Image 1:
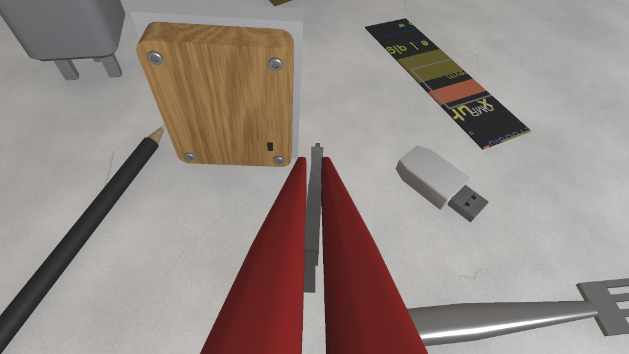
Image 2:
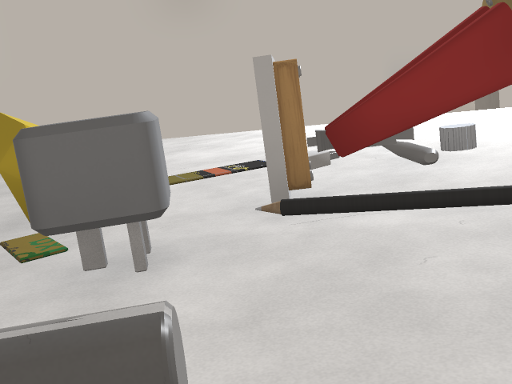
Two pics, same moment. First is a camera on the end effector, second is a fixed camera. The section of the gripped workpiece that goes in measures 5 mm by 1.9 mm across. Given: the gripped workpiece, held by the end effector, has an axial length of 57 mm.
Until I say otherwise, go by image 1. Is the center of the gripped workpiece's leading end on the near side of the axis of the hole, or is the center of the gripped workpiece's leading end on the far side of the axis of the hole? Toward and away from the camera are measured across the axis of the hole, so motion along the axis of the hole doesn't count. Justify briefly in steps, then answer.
Image 1: tip at (317, 147), hole at (270, 146)
Image 2: tip at (307, 142), hole at (306, 151)
Let g be the gap along the axis, d the offset away from image 1's camera, and s the offset to the right in image 1
s ≈ 19.4 mm
In image 1 it looks -2.0 mm out along the axis: 0.75 g + 0.66 d - 0.06 s = -2.0
In image 2 it looks -4.7 mm across the axis (down is positive): 0.99 d - 0.1 s = -4.7
Solving: g = 1.3 mm, d = -2.8 mm
Final answer: near side

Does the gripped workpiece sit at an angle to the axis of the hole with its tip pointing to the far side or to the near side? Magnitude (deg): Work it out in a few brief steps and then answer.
If it were straight, the gripped workpiece would be seen about 49° from end-on
It's seen about 48° from end-on
Its rear end leans 49 - 48 = 1° to the near side, so its tip points to the far side
Final answer: far side, 1°

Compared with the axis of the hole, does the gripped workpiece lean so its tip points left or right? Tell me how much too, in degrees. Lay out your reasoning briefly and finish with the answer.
Tip at (317, 147)
50 mm back along its center line: (310, 263)
If it were straight, that would be at (318, 264)
The difference has a component of 8.2 px left
At about 3.11 px/mm, that's 8.2 / 3.11 = 2.6 mm
Its rear end leans asin(2.6 / 50) = 3° that way, so its tip points right
Final answer: right, 3°

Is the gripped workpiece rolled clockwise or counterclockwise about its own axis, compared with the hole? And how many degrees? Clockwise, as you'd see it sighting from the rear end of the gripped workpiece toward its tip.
counterclockwise, 4°

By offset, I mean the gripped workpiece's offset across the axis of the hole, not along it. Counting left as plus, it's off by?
-19.4 mm
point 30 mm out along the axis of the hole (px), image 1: (263, 209)
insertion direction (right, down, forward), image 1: [0.00, -0.80, 0.60]
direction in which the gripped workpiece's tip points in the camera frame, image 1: [0.05, -0.80, 0.60]
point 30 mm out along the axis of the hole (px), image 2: (364, 143)
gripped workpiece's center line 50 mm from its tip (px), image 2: (398, 131)
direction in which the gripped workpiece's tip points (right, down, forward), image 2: [-0.98, 0.11, 0.14]
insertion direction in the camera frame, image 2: [-0.99, 0.12, 0.09]
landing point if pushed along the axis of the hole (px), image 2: (304, 142)
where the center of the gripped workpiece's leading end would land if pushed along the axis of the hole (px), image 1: (317, 144)

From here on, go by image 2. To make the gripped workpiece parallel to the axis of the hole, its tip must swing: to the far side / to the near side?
near side
